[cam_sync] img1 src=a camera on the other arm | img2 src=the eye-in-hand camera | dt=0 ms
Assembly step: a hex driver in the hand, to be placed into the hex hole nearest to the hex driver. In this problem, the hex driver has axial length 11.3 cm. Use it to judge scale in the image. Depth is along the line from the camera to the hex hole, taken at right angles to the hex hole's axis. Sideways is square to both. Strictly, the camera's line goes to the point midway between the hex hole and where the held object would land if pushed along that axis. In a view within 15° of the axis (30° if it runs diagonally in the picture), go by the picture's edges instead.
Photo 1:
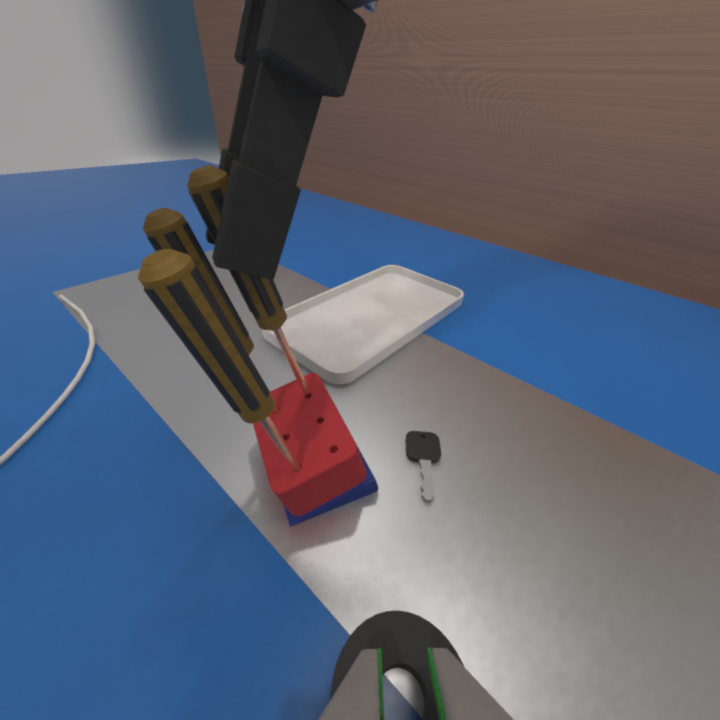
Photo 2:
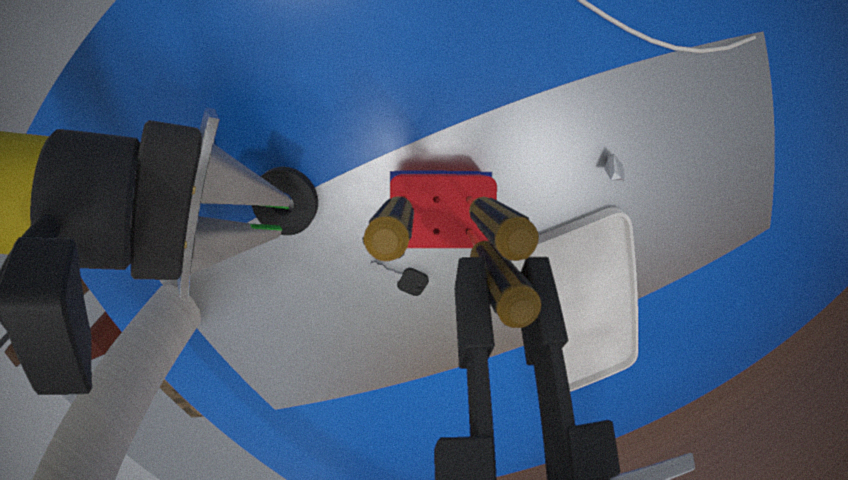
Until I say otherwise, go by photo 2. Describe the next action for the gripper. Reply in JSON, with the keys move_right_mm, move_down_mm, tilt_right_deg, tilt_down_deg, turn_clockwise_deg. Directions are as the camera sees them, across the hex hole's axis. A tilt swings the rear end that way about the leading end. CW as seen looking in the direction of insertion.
{"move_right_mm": 0.0, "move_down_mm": 0.1, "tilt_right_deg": 0, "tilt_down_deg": 0, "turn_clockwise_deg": 0}
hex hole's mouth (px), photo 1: (308, 395)
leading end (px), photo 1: (306, 392)
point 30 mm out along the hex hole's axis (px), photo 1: (290, 357)
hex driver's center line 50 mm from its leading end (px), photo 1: (273, 321)
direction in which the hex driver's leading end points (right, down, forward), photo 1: [0.19, 0.70, 0.69]
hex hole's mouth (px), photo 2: (468, 231)
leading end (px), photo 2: (469, 232)
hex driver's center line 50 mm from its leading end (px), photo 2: (484, 254)
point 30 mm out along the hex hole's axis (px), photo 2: (476, 243)
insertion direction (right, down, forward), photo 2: [0.00, -0.22, 0.98]
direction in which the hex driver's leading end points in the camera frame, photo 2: [0.00, -0.22, 0.98]
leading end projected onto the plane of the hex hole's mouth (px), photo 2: (468, 231)
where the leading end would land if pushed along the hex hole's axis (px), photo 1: (308, 395)
